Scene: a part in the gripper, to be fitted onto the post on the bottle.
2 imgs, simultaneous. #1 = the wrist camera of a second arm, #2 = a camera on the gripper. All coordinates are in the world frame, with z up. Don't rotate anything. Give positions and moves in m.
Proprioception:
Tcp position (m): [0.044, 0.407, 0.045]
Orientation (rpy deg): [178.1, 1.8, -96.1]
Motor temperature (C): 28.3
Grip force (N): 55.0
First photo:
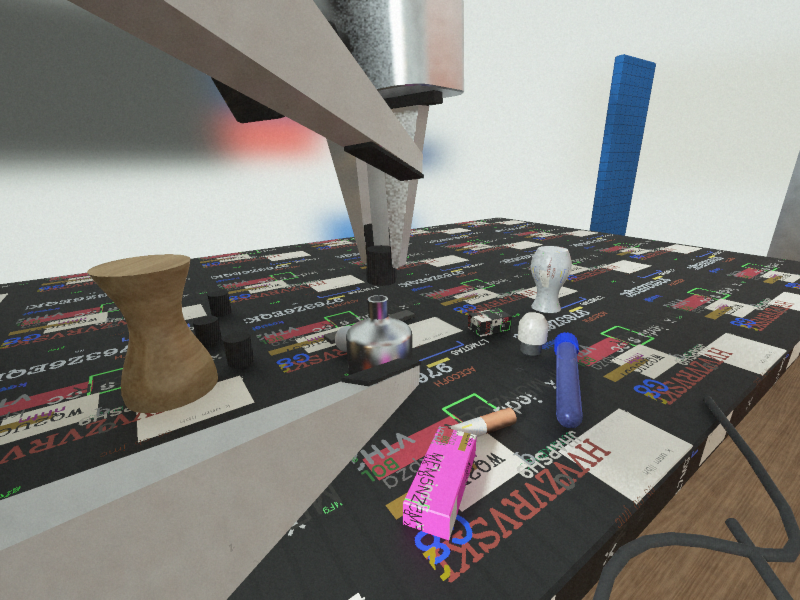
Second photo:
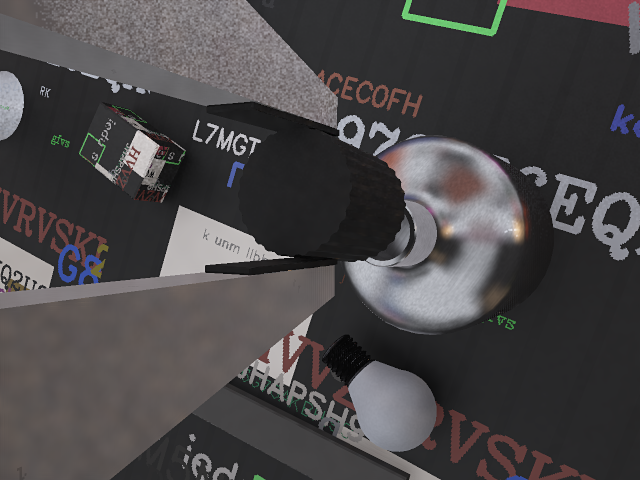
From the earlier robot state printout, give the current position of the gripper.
[0.044, 0.407, 0.045]
